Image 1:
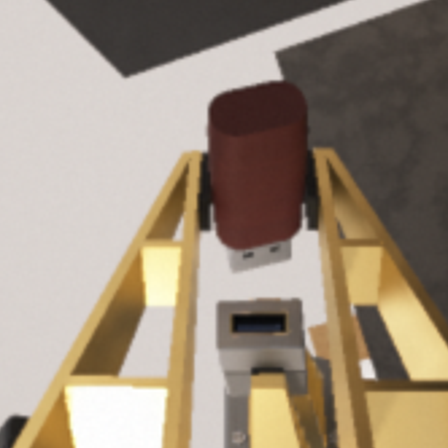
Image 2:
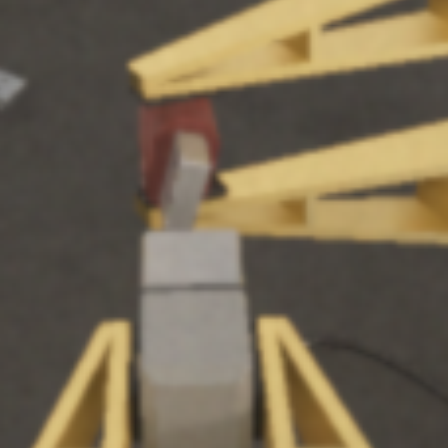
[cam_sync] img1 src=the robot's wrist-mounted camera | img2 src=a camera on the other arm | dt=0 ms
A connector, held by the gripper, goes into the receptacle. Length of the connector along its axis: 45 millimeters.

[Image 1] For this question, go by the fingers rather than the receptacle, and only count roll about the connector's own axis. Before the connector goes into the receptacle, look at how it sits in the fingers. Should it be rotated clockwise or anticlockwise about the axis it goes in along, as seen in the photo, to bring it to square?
It should be rotated clockwise.
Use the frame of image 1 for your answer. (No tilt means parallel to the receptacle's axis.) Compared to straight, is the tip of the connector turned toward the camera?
Yes
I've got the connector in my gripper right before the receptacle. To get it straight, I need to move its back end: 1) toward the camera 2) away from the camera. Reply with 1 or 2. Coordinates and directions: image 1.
1
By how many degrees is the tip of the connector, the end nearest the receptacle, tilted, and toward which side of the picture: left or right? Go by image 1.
4° to the left
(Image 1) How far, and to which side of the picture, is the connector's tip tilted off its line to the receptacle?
4° to the left
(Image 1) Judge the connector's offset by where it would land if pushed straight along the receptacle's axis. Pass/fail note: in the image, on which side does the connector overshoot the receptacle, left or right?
Right
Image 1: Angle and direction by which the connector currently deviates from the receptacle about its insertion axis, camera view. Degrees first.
15° counterclockwise
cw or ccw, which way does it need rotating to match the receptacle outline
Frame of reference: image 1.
cw
